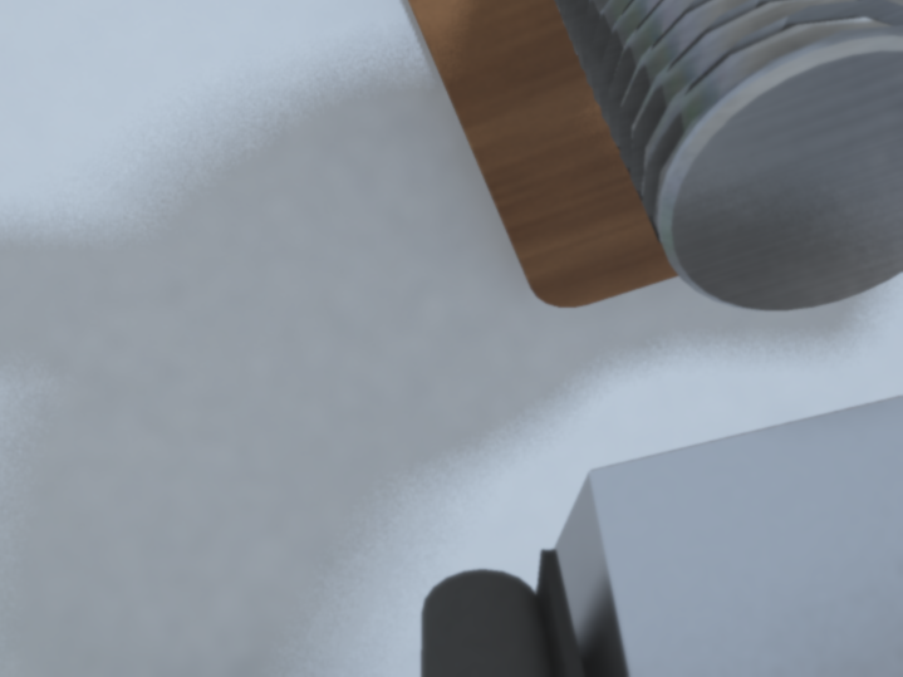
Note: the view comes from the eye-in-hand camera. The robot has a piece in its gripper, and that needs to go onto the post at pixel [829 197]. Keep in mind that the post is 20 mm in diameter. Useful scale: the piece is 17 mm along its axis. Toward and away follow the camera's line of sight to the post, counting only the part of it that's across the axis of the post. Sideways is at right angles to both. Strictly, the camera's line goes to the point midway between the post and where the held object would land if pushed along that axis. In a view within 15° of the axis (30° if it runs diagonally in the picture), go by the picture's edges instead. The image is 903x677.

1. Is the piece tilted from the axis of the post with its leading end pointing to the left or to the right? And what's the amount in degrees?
2 deg right
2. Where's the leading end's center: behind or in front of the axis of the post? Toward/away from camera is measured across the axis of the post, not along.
Behind
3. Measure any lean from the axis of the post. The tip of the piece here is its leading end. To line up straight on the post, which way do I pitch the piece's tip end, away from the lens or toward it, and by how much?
Toward the lens, 2°
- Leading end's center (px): (786, 571)
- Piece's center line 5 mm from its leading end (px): (814, 645)
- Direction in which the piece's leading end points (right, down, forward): [0.00, -0.67, 0.74]
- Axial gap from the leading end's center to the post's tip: 11.4 mm
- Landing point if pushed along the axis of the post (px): (729, 433)
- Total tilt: 3 deg
